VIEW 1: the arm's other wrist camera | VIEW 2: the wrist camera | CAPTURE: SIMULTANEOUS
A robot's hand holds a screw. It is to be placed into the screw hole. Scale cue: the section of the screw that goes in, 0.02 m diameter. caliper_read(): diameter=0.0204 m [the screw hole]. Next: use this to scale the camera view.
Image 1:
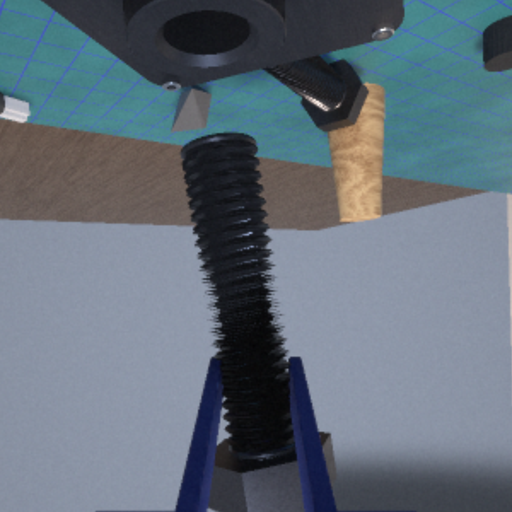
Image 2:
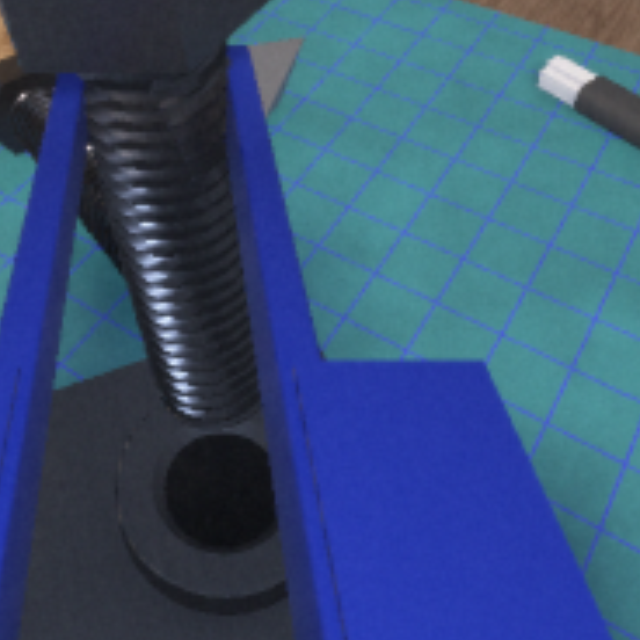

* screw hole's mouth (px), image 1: (207, 41)
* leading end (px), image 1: (218, 146)
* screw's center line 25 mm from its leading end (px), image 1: (234, 246)
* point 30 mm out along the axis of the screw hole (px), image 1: (217, 172)
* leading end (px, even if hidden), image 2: (214, 376)
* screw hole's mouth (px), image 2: (222, 481)
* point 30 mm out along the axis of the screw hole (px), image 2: (215, 376)
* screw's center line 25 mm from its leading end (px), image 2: (194, 277)
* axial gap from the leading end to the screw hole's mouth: 22.2 mm
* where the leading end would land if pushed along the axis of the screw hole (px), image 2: (219, 452)
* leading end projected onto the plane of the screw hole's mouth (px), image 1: (210, 53)

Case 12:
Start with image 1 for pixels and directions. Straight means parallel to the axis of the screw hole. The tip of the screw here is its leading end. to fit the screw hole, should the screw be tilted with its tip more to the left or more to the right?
right

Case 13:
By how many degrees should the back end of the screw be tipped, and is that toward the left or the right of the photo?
4.7°, toward the left.

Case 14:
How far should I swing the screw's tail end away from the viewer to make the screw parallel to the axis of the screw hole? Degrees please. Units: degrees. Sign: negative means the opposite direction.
0.5

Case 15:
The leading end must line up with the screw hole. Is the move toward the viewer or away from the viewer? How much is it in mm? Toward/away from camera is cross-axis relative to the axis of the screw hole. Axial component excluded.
toward, 5.2 mm

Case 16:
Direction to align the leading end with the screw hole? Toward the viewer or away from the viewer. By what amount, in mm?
toward, 5.2 mm

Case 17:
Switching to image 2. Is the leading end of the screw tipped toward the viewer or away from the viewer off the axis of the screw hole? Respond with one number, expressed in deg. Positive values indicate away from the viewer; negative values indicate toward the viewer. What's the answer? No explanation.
0.2
